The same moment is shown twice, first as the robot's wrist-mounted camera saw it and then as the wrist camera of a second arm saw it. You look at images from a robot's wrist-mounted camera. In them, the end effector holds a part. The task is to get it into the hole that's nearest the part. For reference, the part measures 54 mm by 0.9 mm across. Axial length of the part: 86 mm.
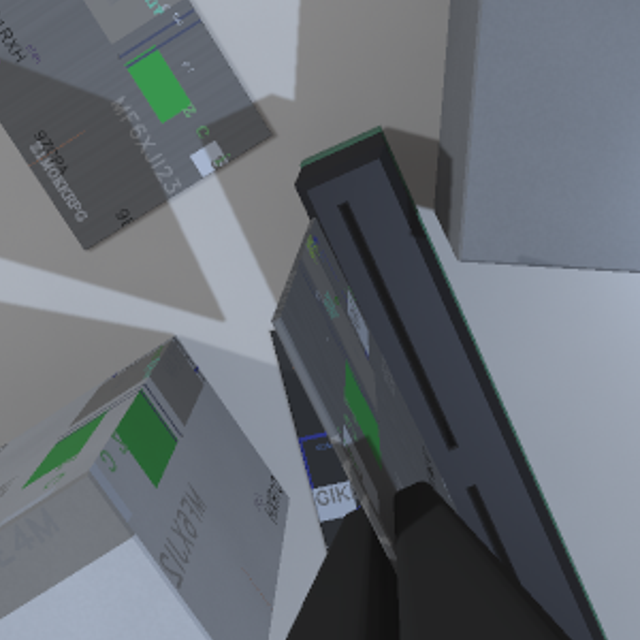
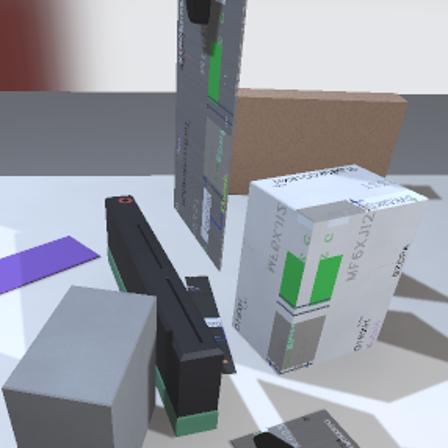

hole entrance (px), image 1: [399, 328]
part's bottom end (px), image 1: [384, 365]
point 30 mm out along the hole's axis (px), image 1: [405, 372]
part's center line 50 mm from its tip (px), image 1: [395, 462]
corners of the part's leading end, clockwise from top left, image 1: [314, 227], [319, 224], [452, 499], [447, 501]
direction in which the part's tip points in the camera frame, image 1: [0.02, -0.12, 0.99]
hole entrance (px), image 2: [183, 306]
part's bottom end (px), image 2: [195, 236]
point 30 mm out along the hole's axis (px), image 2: [185, 248]
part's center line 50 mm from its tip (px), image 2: [202, 104]
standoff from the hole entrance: 37.7 mm
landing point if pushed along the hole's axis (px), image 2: [190, 312]
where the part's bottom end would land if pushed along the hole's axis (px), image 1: [379, 311]
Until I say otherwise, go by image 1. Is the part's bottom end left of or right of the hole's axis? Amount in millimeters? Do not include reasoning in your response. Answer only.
left, 4.0 mm
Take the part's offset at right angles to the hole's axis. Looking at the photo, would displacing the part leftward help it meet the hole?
No
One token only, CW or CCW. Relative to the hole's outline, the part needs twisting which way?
CW
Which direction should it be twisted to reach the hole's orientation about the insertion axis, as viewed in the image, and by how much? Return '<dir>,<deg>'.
clockwise,1.5
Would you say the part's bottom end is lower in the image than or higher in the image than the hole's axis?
higher
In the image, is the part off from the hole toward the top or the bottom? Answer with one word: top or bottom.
top
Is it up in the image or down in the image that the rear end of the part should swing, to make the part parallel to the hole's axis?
down
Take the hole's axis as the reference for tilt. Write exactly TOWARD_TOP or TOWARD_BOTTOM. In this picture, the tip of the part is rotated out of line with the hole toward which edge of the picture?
TOWARD_BOTTOM
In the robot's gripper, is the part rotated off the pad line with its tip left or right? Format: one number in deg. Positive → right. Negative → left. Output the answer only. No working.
-2.3
